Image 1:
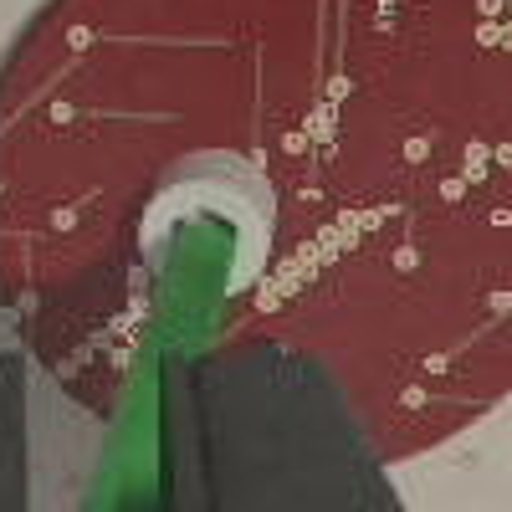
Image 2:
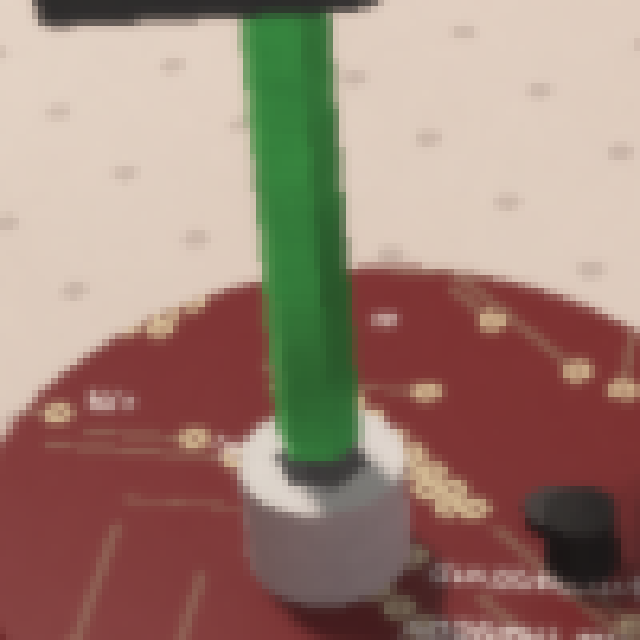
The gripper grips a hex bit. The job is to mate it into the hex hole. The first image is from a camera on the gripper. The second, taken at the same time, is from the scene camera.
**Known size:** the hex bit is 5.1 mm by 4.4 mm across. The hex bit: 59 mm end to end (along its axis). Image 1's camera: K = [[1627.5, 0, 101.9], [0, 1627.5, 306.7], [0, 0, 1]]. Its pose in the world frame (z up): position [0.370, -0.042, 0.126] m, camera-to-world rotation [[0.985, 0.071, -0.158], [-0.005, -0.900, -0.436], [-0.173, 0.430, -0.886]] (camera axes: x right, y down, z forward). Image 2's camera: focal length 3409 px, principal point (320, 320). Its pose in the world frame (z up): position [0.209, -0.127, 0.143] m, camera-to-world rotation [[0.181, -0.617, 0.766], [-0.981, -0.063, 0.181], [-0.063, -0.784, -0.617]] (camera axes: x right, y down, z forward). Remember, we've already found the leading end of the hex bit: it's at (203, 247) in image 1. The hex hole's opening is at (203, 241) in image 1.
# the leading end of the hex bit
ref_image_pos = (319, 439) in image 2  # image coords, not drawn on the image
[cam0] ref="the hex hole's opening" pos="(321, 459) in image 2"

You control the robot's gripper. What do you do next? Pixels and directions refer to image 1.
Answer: It's lined up and straight, so slide it straight in.
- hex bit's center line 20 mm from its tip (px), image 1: (166, 372)
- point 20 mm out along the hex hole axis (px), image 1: (167, 362)
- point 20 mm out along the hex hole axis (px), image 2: (298, 184)
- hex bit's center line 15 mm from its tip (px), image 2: (302, 234)
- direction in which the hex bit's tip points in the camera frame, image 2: [0.06, 0.78, 0.62]
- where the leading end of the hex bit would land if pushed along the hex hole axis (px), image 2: (321, 457)
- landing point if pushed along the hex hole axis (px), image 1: (205, 240)
